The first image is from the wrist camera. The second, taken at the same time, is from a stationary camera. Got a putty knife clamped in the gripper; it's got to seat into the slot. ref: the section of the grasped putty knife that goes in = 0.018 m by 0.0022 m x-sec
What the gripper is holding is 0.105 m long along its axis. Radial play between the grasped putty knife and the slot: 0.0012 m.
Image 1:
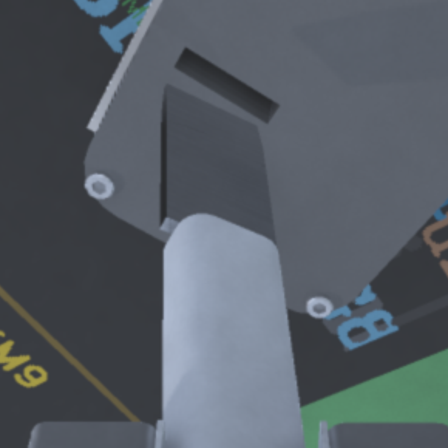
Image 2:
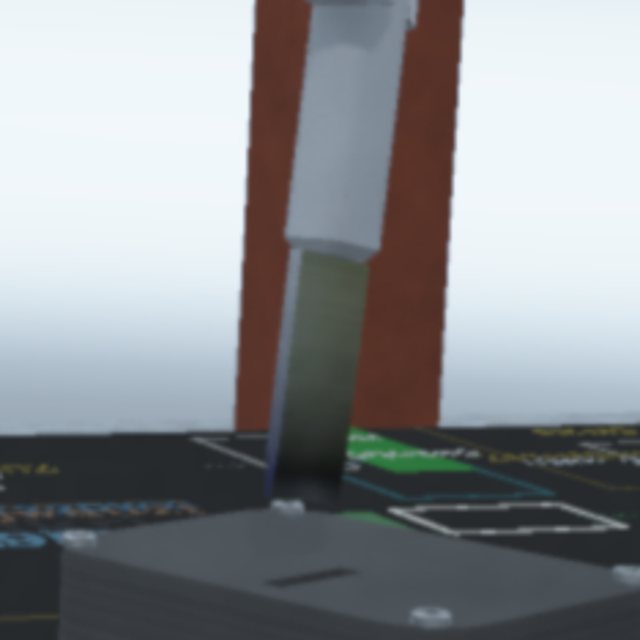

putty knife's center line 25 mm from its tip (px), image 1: (217, 190)
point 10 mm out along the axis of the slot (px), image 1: (220, 111)
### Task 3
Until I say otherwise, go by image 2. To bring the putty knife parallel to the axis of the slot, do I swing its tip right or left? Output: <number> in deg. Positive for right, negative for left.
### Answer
4
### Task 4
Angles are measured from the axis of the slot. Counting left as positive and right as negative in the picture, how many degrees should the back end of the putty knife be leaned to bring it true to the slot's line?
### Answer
4°
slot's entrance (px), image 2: (311, 577)
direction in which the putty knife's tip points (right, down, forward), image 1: [-0.05, -0.72, 0.69]
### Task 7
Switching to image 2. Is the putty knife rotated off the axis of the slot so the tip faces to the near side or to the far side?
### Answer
near side
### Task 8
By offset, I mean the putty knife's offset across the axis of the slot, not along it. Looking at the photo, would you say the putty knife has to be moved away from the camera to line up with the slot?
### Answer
Yes
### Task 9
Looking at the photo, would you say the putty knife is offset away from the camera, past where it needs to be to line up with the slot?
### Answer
No
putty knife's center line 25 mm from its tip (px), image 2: (320, 343)
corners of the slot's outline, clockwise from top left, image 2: (258, 582), (340, 567), (362, 572), (281, 587)
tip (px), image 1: (211, 107)
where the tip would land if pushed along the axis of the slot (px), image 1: (220, 75)
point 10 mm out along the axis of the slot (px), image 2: (314, 516)
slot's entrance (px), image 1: (227, 86)
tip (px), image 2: (301, 500)
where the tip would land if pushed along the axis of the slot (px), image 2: (297, 577)
